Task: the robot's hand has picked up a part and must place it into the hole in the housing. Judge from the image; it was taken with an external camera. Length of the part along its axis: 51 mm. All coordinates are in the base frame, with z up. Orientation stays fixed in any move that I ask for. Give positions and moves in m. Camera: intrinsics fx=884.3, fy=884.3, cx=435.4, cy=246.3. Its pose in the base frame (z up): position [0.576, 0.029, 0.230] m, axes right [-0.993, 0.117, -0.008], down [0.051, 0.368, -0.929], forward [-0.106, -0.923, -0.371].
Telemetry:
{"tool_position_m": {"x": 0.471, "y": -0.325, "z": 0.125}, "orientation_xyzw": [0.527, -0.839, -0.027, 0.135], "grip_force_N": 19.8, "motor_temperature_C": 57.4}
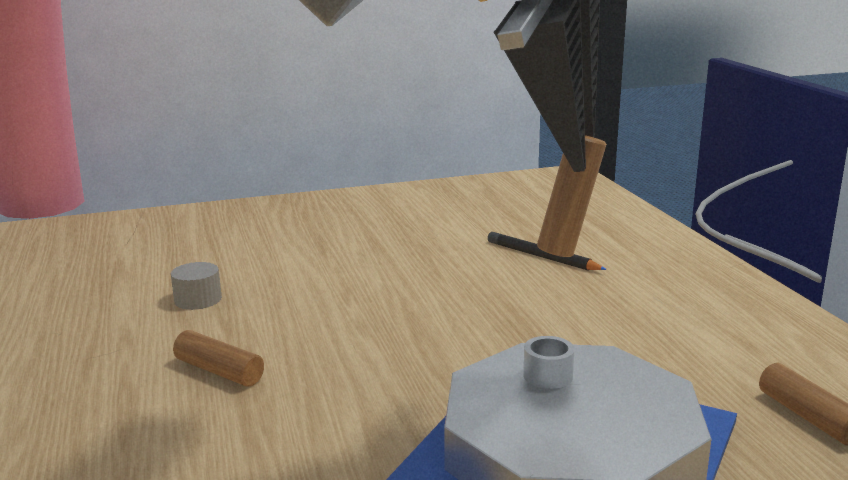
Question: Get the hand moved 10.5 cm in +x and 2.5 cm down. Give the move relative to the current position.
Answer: {"x": 0.105, "y": 0.000, "z": -0.025}
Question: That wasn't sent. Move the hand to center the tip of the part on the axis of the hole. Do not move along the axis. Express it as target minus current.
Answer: {"x": 0.002, "y": 0.007, "z": 0.000}
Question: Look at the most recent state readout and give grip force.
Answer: 19.8 N
